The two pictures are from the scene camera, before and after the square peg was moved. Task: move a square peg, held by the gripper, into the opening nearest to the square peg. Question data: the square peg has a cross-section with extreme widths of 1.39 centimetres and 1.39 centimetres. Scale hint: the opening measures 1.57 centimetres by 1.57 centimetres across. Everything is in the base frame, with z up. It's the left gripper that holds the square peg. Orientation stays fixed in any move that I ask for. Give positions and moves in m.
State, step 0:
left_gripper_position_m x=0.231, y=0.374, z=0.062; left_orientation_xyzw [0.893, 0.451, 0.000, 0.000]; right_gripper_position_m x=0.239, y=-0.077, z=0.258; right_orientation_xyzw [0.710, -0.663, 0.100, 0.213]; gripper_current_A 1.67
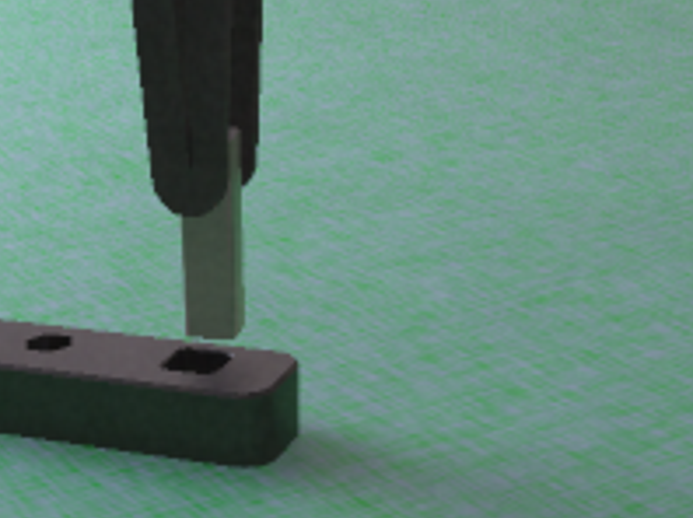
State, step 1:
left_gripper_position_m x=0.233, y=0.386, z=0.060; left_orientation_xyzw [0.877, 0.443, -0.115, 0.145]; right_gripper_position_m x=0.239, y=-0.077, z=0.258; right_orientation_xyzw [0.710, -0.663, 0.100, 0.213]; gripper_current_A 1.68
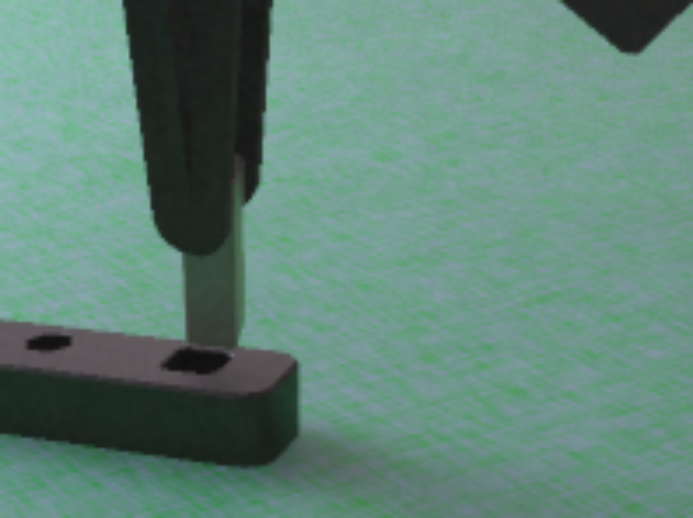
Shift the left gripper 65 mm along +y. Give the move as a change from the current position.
x=0.000, y=0.065, z=0.000
